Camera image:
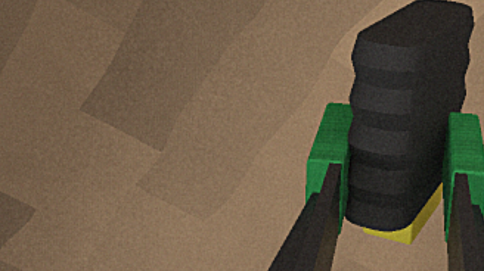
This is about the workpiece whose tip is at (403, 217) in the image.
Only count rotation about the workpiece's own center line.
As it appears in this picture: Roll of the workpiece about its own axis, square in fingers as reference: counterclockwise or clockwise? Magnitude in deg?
Clockwise, 19°
